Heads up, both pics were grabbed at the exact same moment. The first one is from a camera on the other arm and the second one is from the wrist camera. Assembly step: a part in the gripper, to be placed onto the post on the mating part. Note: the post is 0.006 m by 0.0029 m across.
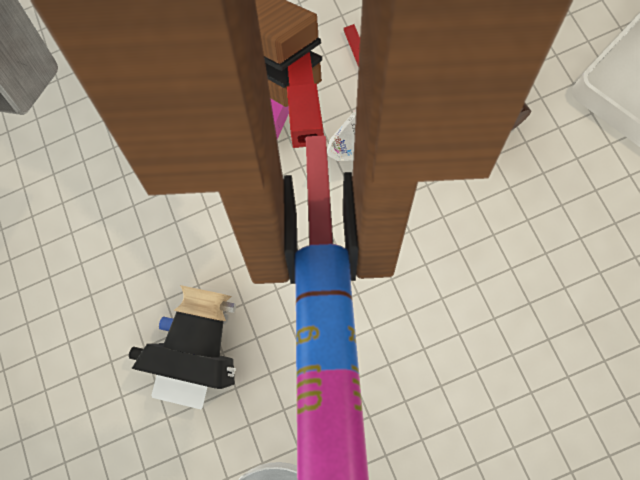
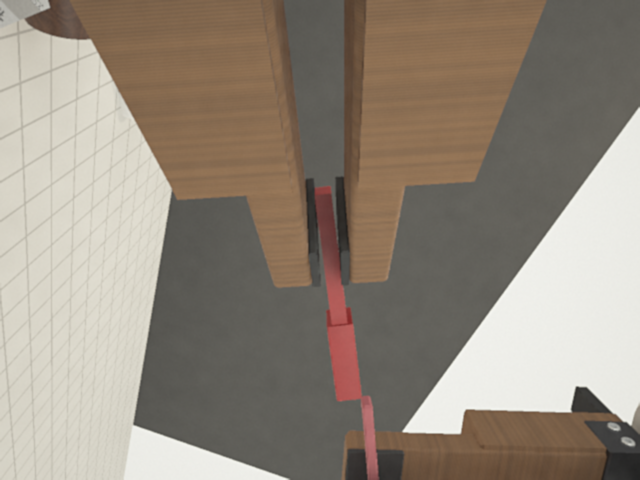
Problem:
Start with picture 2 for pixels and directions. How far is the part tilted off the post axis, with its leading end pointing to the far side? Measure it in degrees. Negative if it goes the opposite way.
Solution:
3
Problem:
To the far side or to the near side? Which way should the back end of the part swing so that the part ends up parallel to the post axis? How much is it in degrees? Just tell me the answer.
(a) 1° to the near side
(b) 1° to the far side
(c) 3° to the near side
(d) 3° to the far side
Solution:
d
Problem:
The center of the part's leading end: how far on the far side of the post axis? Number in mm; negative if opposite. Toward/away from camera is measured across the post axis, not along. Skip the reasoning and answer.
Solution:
-3
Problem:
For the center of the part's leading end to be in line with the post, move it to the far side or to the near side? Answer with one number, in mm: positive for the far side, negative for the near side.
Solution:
3
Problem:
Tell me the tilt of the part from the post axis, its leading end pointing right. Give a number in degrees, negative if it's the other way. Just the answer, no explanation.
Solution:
1
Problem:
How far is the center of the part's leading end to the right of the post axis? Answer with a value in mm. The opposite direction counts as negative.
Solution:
-5
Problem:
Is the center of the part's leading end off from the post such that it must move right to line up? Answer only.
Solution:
yes
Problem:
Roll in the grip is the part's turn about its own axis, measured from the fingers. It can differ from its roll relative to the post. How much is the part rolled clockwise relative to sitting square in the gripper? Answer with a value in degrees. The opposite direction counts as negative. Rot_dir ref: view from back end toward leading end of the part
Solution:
0
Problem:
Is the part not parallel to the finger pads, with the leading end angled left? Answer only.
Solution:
no
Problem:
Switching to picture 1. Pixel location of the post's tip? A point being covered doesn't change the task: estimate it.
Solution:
(315, 138)
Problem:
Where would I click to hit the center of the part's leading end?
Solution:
(307, 138)
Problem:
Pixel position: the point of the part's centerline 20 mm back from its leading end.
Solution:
(303, 100)
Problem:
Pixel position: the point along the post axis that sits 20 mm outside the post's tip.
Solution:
(313, 96)
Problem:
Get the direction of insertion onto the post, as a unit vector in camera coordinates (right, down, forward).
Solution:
[0.04, 0.79, -0.61]
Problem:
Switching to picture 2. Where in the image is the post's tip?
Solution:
(366, 400)
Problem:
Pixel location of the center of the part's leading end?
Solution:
(348, 389)
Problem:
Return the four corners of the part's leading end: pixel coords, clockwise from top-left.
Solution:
(335, 380), (359, 377), (361, 399), (337, 401)
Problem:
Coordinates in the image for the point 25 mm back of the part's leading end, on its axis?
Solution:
(338, 313)
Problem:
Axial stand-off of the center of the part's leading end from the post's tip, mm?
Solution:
6 mm
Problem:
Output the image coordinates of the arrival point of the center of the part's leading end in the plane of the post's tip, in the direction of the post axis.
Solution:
(350, 407)
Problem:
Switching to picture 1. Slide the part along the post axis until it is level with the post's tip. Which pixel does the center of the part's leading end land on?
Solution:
(308, 151)
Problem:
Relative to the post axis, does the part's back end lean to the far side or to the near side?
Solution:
far side
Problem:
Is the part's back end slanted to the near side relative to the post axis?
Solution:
no
